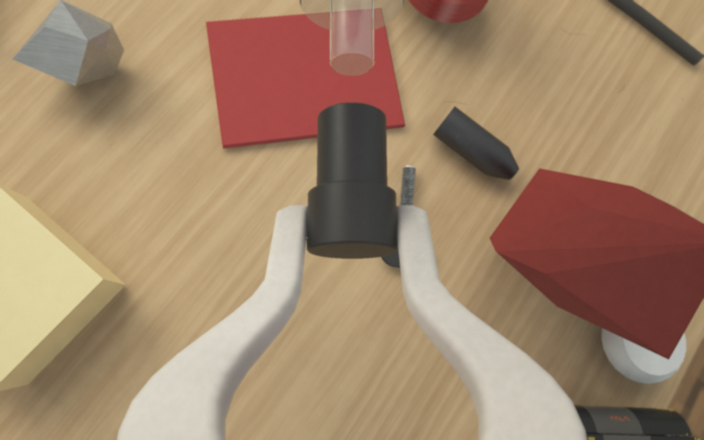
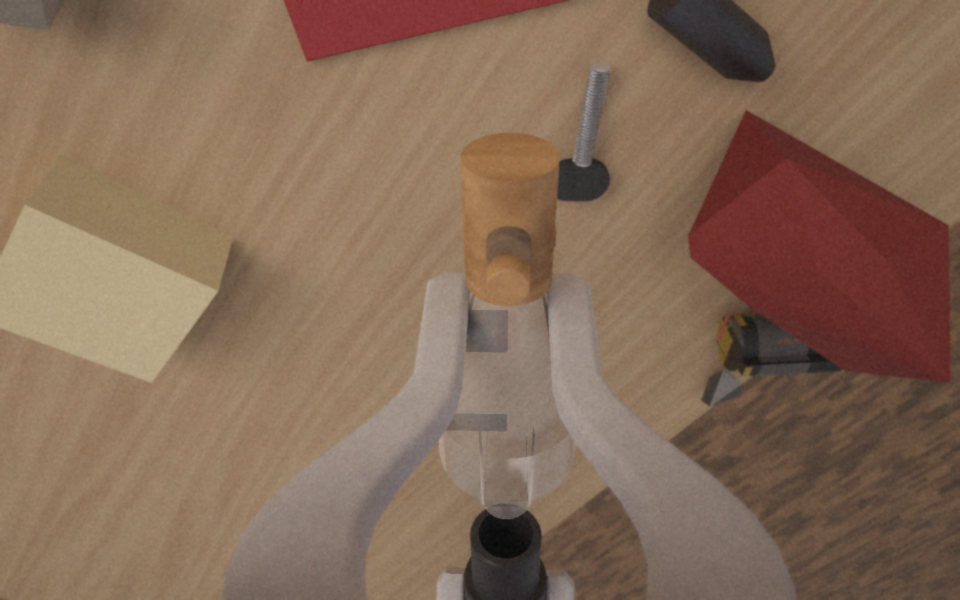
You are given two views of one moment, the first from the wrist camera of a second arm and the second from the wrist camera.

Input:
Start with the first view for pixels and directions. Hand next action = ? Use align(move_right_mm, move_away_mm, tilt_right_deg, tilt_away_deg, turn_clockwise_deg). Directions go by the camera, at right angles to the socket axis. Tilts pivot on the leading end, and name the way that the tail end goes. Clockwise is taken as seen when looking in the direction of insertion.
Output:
align(0.0, 0.0, 0, 0, 0)
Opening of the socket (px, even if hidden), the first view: [352, 117]
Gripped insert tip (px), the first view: [352, 64]
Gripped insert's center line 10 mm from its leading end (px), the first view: [352, 17]
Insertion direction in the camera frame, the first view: [0.00, 0.97, -0.24]
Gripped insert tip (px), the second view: [506, 497]
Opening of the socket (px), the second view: [505, 533]
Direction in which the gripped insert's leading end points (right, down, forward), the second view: [0.02, 0.76, 0.64]
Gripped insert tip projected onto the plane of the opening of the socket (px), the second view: [505, 533]
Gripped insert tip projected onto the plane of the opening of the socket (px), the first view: [352, 117]
